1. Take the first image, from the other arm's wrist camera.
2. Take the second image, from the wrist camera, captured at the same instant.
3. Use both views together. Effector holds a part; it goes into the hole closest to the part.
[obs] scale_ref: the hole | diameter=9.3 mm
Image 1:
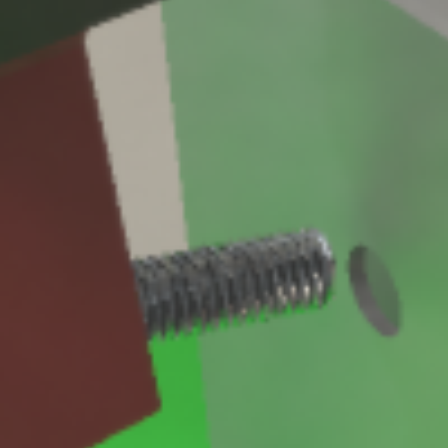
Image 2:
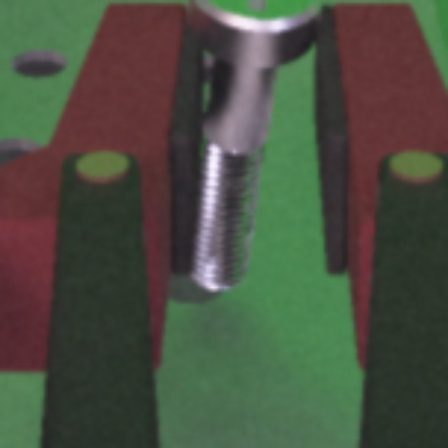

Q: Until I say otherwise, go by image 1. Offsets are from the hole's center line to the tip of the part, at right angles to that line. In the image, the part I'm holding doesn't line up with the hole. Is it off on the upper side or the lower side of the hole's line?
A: upper
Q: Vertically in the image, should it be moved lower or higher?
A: Lower
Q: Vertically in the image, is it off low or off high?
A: High
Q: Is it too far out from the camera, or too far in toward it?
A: Too far out from the camera, 0.9 mm.
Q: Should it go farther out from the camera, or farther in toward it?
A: Farther in toward the camera, 0.9 mm.
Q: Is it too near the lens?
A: No
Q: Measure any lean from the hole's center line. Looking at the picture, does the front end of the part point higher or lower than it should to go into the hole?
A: lower
